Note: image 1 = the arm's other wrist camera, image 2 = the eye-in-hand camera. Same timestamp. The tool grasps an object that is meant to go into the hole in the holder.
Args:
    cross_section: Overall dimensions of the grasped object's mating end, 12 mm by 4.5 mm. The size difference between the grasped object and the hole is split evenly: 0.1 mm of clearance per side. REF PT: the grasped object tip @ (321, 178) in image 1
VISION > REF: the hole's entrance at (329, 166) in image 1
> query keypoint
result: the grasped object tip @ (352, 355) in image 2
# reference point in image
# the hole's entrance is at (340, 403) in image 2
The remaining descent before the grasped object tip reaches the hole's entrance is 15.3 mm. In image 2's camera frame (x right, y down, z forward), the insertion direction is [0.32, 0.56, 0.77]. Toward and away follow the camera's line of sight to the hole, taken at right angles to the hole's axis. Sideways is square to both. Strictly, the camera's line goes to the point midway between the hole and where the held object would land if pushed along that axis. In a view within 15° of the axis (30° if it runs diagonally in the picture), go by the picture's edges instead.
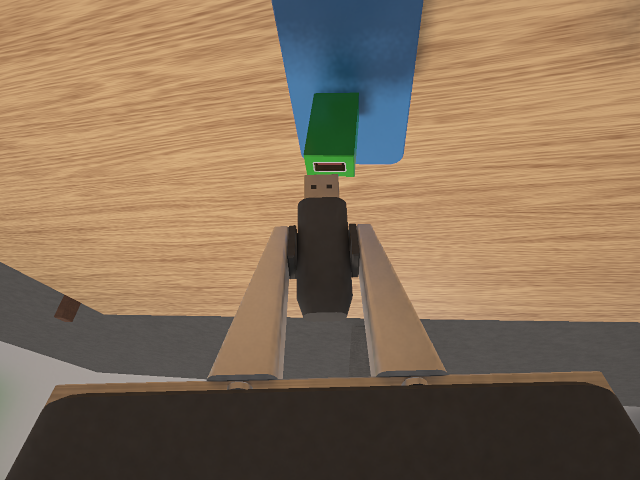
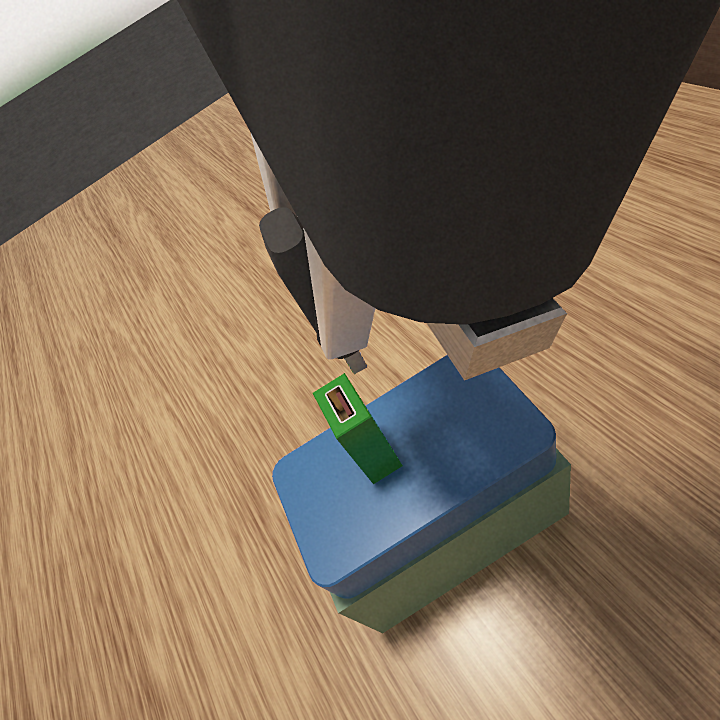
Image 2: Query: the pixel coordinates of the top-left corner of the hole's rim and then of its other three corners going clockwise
(326, 394), (338, 386), (355, 413), (341, 422)
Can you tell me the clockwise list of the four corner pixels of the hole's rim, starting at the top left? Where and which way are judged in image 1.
(313, 162), (344, 163), (345, 171), (315, 170)
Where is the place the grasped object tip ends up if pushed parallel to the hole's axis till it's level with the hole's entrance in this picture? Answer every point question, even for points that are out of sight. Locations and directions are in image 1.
(325, 147)
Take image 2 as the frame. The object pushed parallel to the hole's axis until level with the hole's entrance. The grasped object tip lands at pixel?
(369, 383)
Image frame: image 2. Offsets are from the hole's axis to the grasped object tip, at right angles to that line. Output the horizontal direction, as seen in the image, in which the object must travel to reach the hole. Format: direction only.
left
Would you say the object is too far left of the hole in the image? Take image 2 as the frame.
No
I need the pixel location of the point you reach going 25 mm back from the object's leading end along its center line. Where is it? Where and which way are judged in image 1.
(322, 238)
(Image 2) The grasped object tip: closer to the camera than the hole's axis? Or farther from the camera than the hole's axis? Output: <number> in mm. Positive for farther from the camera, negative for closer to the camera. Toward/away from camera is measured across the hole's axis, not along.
0.5
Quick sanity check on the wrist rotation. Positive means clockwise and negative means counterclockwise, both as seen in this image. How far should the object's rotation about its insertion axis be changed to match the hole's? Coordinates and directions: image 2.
-4.3°
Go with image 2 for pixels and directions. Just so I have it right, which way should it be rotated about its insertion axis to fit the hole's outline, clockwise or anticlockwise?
Anticlockwise
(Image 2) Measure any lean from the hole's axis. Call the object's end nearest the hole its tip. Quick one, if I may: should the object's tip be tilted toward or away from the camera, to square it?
Toward
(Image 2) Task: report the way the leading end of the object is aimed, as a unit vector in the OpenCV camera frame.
[0.26, 0.47, 0.84]
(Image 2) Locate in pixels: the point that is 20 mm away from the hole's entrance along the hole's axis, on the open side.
(315, 368)
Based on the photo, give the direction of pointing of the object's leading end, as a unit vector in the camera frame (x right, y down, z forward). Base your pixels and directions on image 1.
[-0.02, -0.85, 0.52]
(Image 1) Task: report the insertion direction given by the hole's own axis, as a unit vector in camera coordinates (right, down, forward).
[0.10, -0.85, 0.51]
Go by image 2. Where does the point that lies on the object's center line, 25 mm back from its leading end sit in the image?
(324, 305)
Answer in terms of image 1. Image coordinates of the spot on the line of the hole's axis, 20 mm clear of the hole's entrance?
(324, 207)
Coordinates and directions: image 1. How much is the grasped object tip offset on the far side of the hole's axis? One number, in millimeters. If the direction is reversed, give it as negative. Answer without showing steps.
-10.6
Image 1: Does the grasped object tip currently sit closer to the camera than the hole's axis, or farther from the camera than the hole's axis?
closer
